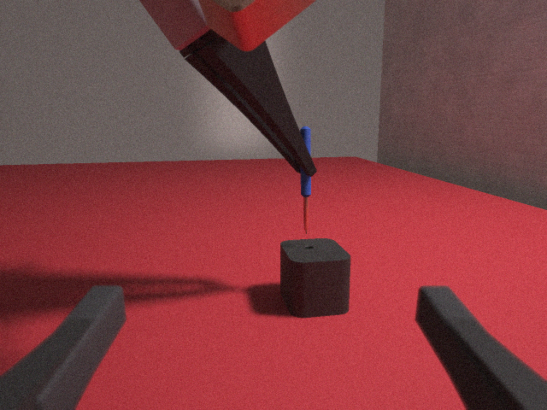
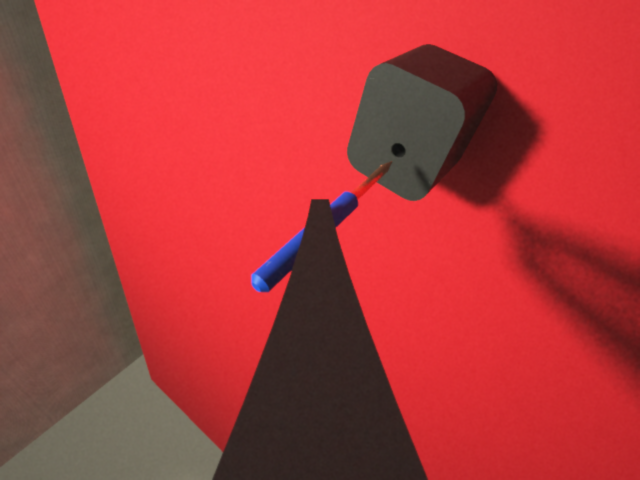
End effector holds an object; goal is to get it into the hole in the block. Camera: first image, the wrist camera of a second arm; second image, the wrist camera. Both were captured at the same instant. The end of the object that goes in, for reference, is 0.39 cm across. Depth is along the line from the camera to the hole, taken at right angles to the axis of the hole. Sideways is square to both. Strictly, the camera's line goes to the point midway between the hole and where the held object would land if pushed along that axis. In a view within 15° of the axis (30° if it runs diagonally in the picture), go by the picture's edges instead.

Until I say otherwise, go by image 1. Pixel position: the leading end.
(306, 233)
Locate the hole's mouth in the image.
(308, 247)
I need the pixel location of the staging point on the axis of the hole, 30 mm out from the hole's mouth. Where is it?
(309, 209)
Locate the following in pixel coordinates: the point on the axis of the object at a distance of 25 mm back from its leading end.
(305, 201)
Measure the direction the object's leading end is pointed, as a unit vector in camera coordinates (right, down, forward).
[0.01, 1.00, 0.07]
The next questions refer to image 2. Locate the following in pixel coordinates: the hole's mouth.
(398, 150)
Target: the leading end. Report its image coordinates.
(391, 161)
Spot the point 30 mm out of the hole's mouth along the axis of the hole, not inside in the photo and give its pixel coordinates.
(363, 177)
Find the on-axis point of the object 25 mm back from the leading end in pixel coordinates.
(358, 192)
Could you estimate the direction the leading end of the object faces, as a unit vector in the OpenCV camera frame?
[0.63, -0.59, 0.51]
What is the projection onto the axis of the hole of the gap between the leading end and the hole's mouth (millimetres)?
11.1
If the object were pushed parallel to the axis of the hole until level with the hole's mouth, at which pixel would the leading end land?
(403, 152)
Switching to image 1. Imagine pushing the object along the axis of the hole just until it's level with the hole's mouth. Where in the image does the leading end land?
(306, 247)
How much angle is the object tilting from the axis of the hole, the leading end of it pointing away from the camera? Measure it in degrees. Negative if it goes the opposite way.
-9
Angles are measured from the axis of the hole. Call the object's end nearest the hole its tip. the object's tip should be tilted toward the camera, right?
no
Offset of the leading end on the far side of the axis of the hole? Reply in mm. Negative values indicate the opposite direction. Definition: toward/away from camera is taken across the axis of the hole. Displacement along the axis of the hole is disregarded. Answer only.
-1.2
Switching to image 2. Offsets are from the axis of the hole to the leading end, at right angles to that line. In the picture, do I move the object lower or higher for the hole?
Move it higher in the picture.
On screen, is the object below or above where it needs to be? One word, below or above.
below
